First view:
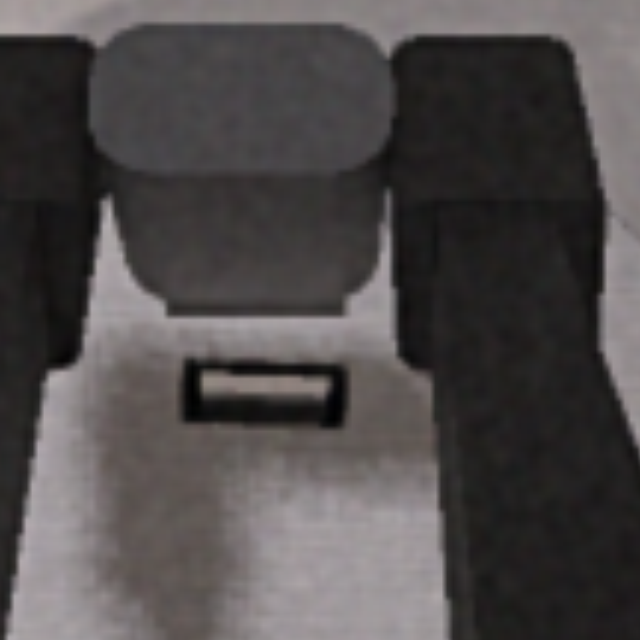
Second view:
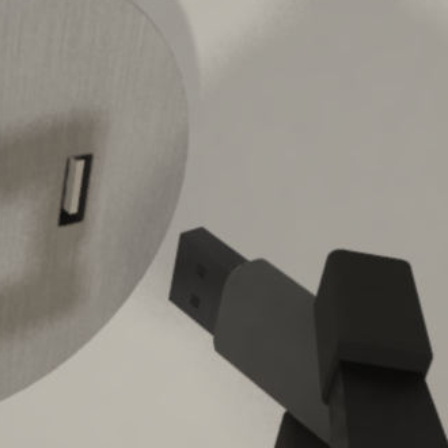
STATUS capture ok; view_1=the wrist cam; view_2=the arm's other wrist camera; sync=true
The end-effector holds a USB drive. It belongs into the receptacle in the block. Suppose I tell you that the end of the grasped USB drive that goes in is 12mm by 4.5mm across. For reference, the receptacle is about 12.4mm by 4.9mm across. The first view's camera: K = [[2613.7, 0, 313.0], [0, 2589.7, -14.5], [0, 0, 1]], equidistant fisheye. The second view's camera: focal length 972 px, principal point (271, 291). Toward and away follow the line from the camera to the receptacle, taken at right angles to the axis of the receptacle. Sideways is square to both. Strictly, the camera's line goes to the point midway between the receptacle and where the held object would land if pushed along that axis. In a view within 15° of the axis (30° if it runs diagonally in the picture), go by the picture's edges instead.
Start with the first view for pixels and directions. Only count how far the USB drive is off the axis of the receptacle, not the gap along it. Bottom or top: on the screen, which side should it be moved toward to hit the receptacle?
bottom
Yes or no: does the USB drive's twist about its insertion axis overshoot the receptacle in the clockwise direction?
No
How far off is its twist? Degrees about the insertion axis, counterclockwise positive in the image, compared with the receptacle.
+2
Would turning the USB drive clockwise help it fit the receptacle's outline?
Yes.
